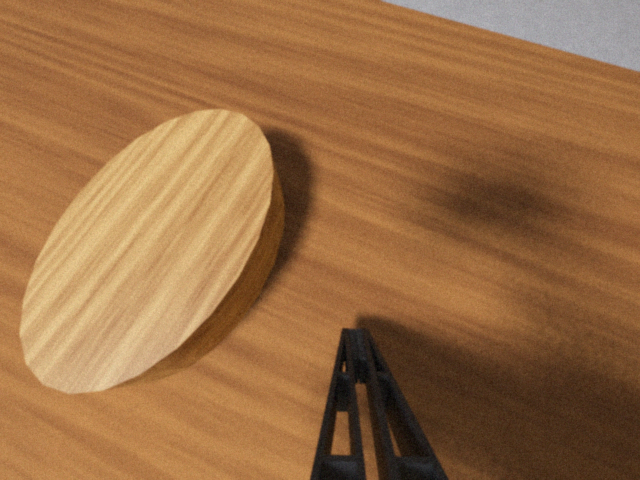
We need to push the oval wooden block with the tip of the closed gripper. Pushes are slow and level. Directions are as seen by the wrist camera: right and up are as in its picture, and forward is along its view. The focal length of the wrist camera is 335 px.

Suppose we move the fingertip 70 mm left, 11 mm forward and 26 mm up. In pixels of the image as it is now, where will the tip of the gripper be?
[185, 268]

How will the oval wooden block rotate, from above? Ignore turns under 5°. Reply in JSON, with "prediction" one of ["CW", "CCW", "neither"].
{"prediction": "CW"}
